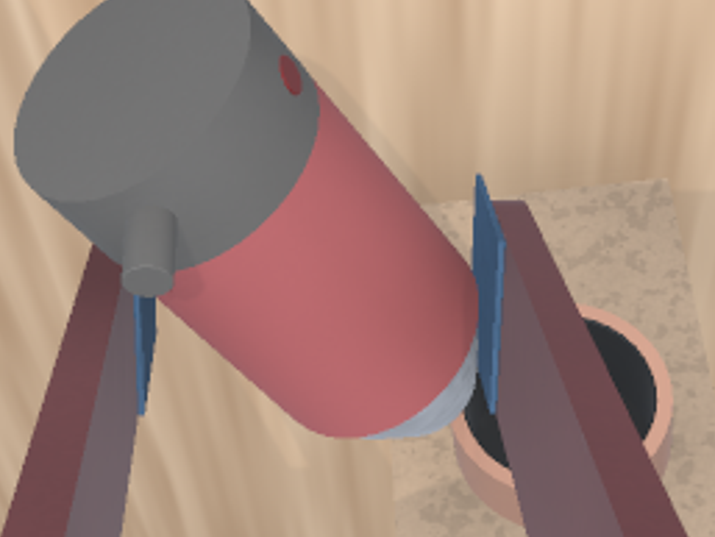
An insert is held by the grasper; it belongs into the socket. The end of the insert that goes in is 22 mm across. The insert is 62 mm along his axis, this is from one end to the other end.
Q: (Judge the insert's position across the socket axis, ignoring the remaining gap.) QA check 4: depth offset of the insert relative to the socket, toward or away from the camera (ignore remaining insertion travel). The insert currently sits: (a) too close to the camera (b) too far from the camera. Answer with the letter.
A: b
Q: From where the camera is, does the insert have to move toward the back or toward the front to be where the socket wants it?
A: front
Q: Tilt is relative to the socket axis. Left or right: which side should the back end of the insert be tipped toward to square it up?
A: Right
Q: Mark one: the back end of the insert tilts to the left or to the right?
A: left
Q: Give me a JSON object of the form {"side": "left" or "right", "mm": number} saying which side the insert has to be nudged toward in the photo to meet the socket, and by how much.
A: {"side": "right", "mm": 15.7}
